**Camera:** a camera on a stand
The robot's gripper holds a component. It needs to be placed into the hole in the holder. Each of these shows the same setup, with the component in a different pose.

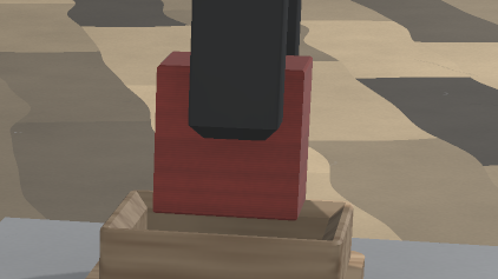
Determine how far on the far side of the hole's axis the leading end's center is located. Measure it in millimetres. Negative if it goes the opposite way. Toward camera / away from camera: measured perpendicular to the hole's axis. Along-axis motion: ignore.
0
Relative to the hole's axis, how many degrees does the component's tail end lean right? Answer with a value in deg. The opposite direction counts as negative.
0
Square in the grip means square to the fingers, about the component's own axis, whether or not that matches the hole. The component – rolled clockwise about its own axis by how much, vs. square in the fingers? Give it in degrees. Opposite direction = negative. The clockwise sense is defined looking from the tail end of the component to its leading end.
0
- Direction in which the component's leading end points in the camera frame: [0.01, 0.96, 0.29]

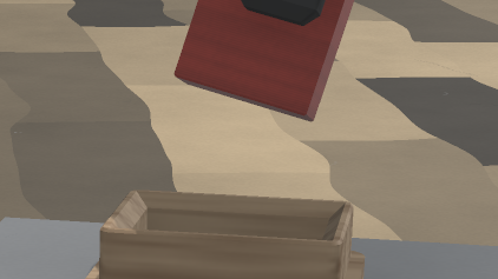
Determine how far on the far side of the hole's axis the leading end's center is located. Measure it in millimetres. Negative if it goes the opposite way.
15
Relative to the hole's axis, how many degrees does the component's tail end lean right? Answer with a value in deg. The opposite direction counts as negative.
16
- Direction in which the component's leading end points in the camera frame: [-0.30, 0.95, 0.12]

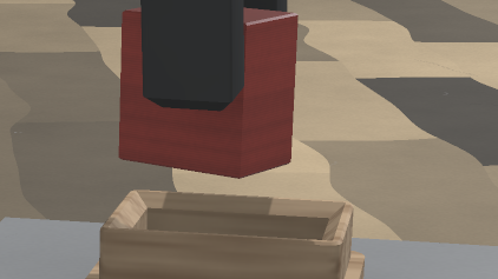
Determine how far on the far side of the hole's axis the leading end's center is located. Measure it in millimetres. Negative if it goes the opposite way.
-4
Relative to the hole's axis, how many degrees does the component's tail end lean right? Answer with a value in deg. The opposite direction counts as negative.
0
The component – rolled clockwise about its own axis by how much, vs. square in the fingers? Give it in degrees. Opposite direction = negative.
19
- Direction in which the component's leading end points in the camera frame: [0.01, 0.96, 0.29]

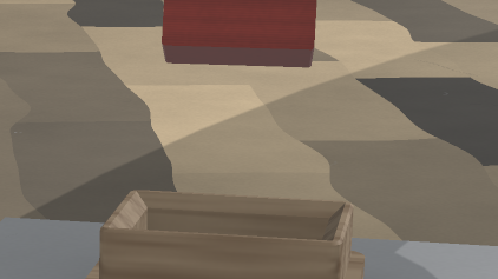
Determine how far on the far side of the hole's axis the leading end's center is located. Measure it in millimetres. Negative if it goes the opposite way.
-6
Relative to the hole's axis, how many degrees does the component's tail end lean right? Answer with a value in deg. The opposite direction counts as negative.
1
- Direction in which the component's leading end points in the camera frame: [-0.06, 1.00, -0.05]

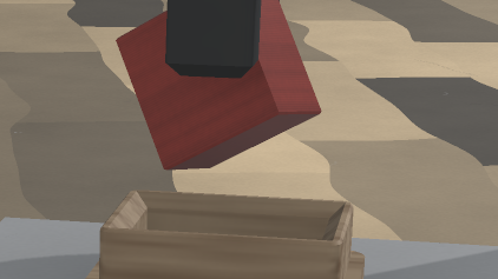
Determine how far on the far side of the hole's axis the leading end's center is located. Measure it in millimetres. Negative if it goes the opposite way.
5
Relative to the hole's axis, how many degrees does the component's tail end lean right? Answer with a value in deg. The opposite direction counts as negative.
-22
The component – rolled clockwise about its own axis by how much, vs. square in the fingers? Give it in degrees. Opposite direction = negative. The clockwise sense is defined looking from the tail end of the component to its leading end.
16
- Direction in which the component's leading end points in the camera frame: [0.32, 0.93, -0.15]

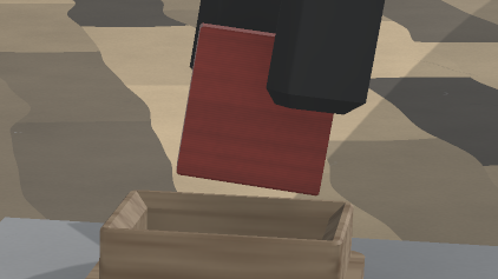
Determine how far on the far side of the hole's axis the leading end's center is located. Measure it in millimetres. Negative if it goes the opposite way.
4
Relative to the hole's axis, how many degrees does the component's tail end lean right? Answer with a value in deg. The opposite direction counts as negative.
7
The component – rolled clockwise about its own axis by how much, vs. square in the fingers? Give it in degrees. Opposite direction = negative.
24
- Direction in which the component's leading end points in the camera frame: [-0.14, 0.97, 0.21]

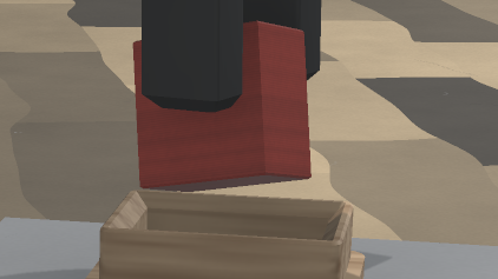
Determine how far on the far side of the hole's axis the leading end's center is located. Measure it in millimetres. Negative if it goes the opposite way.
-3
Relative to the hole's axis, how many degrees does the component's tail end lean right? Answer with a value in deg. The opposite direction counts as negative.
-5
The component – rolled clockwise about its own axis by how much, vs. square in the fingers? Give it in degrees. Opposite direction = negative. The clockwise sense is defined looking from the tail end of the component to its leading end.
-2
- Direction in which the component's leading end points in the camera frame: [0.05, 1.00, -0.02]

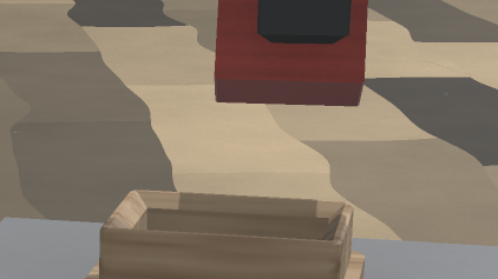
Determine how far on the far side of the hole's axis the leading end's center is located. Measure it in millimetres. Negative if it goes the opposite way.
-1
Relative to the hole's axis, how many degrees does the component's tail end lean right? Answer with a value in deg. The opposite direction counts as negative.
0
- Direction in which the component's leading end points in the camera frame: [-0.07, 0.99, -0.14]
